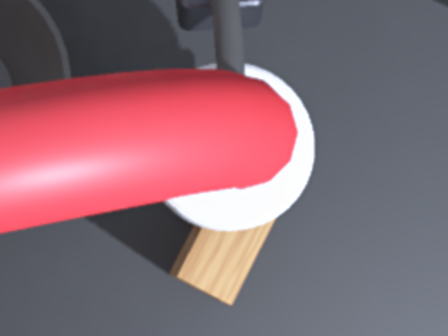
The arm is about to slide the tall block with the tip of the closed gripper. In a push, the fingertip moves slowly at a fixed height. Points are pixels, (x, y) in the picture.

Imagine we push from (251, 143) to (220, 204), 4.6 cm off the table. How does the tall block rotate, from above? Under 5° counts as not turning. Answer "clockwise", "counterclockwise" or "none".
counterclockwise
